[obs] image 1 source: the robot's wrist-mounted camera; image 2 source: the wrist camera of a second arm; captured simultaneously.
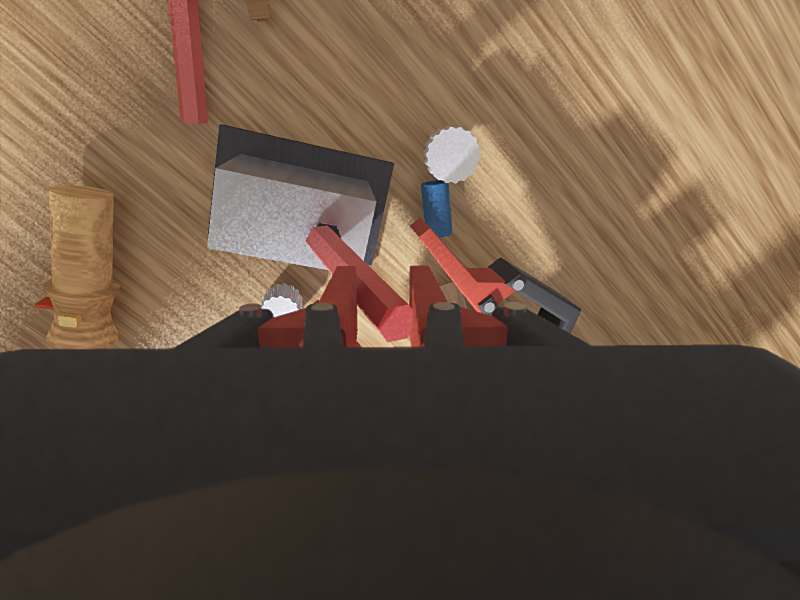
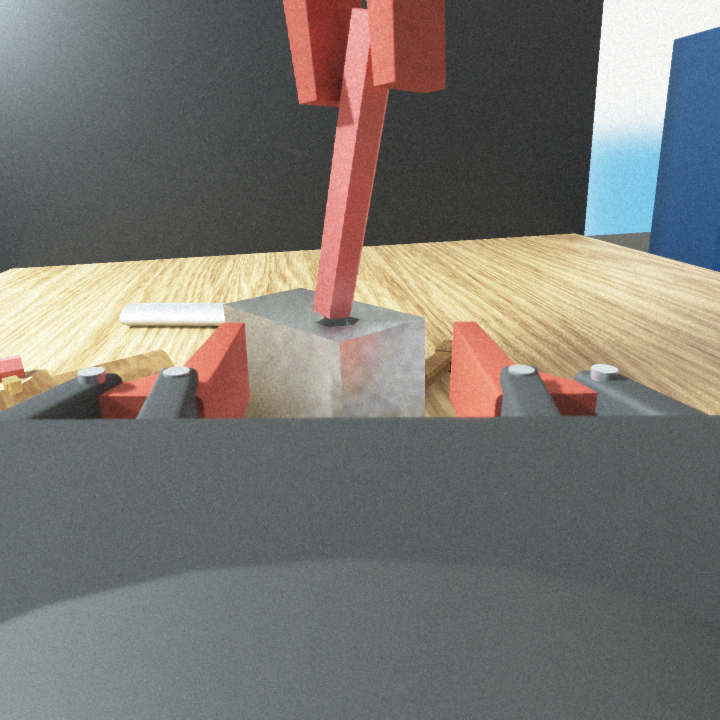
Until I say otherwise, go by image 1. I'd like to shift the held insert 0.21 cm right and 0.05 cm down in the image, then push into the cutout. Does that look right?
Not yet. Tilt the held insert's tail end 17.4° left and 4.3° up in the image, pivoting on its tip. Roll it 12.7° clockwise, as seen from its tail end. Then make that move, and push it straight in.
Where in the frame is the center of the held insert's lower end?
(320, 239)
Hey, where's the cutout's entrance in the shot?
(326, 238)
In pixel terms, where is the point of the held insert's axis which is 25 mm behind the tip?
(340, 261)
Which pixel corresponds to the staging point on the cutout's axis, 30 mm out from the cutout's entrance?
(324, 260)
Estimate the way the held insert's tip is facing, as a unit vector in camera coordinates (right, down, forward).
[-0.40, -0.40, 0.82]
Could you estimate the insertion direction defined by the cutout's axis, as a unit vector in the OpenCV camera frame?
[-0.11, -0.36, 0.93]
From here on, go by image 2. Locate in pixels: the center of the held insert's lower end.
(332, 308)
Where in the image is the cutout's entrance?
(337, 320)
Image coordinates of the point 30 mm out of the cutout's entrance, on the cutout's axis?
(331, 212)
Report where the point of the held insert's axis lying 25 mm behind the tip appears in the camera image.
(345, 225)
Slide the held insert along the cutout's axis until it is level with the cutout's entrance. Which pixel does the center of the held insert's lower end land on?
(333, 319)
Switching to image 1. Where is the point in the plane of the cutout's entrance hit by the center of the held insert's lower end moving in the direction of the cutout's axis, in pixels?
(320, 237)
